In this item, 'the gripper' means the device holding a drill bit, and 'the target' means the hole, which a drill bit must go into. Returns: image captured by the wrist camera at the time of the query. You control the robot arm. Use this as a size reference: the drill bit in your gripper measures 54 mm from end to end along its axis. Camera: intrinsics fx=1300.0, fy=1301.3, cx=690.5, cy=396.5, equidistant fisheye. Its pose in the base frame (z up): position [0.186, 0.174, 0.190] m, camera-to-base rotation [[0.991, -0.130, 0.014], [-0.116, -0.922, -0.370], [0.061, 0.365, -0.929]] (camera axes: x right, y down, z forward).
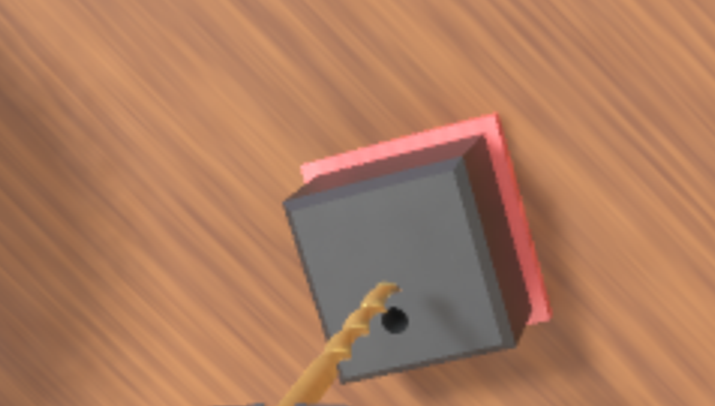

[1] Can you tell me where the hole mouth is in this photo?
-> [394, 320]
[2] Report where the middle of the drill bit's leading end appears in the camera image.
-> [388, 287]
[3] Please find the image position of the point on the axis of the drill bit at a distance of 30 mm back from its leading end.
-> [323, 371]
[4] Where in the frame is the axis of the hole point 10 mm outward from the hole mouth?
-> [376, 345]
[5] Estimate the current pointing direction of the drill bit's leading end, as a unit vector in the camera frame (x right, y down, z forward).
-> [0.03, -0.38, 0.92]
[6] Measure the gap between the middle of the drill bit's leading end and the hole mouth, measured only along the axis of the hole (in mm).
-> 8.3 mm
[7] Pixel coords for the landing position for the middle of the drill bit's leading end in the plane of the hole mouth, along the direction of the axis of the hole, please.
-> [403, 268]
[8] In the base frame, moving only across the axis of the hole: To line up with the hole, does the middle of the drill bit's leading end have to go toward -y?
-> Yes
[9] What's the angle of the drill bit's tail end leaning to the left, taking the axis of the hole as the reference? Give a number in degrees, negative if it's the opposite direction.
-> 0
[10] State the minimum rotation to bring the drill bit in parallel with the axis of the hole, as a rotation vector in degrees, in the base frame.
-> [0, 0, 0]
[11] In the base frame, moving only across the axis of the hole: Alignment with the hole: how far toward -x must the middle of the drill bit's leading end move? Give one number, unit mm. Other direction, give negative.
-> 2.7
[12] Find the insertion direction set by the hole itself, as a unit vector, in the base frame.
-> [0.09, 0.01, -1.00]
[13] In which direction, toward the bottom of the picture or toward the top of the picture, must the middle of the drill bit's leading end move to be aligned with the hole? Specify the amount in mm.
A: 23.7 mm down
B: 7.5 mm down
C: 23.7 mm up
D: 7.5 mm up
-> B
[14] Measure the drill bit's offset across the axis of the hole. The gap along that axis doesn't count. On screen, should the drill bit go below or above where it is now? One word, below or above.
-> below
